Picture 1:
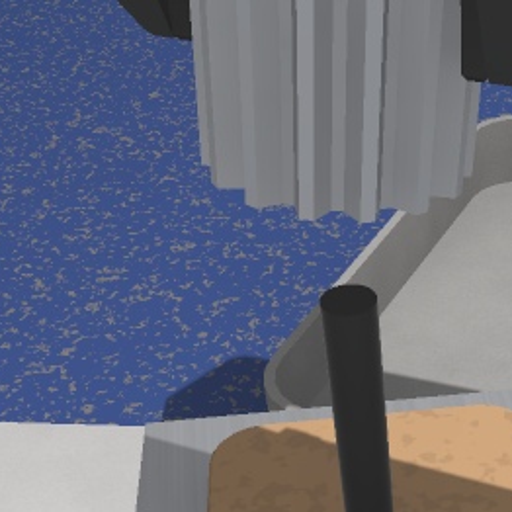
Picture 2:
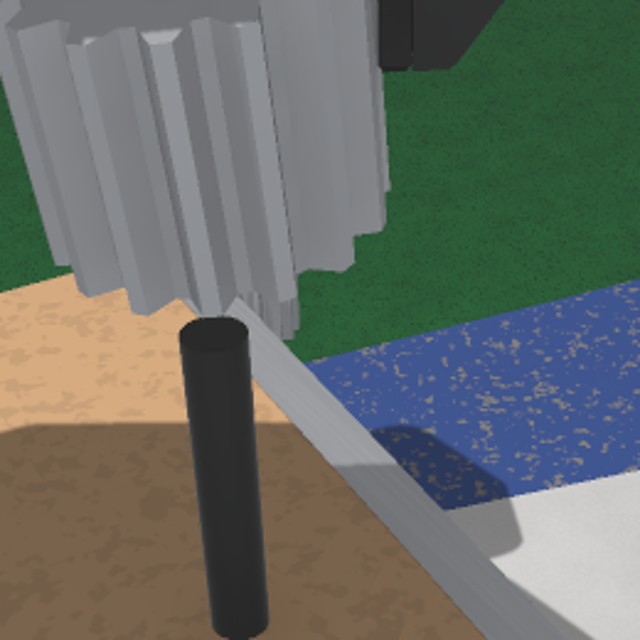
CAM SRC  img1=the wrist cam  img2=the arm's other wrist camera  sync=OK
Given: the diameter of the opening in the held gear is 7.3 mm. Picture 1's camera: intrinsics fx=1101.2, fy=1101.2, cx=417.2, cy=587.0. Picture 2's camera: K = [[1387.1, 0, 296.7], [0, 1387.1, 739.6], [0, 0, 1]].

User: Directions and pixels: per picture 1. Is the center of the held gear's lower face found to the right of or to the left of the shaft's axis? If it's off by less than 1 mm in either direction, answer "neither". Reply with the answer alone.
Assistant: neither

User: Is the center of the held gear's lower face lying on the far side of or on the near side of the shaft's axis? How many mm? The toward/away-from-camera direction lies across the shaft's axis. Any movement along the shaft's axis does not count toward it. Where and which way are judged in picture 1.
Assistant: far side, 3.9 mm

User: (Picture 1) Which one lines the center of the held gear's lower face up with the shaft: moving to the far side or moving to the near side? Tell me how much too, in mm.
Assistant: near side, 3.9 mm

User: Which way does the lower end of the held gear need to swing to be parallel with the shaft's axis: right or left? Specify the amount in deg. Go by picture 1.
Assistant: right, 6 deg

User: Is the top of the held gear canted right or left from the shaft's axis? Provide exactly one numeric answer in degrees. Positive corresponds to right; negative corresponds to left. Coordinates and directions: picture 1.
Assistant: +6

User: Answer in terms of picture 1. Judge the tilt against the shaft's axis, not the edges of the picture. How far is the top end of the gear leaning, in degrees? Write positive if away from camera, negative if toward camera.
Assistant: +3°

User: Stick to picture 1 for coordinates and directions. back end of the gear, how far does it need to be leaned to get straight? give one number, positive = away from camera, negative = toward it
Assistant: -3°

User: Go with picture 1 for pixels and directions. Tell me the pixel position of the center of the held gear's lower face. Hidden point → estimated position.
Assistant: x=338, y=161

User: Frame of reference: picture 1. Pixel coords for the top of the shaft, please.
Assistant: x=348, y=299

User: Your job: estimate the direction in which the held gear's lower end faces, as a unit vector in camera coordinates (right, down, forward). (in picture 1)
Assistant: [-0.06, 0.72, 0.69]

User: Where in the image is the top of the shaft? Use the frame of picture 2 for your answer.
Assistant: x=213, y=333

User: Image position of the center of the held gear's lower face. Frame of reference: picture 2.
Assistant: x=219, y=213

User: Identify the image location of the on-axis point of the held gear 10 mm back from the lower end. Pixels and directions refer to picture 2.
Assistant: x=193, y=68

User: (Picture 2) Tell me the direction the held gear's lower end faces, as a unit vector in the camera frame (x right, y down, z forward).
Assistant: [0.12, 0.61, 0.79]

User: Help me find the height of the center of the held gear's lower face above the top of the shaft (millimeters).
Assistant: 11.3 mm

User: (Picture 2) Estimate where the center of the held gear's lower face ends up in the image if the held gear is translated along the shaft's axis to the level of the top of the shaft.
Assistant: x=231, y=359

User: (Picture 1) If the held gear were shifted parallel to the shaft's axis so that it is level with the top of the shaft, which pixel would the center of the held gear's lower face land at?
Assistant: x=349, y=276
